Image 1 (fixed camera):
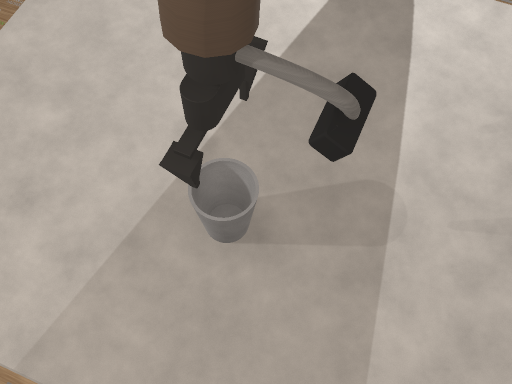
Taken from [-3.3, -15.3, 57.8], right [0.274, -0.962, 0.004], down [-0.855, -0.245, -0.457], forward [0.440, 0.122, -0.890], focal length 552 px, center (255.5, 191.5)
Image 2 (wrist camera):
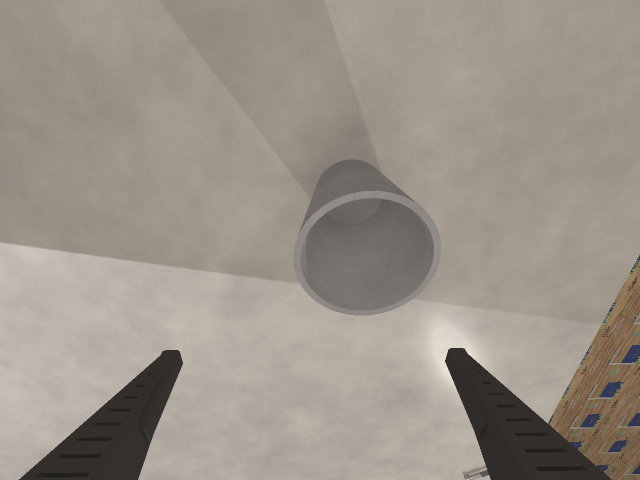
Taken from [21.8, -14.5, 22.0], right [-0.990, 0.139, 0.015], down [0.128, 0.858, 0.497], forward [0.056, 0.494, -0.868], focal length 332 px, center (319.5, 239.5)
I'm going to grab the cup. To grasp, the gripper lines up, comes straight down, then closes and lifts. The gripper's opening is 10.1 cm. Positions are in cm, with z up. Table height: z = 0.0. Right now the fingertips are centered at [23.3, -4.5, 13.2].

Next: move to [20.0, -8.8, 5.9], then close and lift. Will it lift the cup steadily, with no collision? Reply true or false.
false
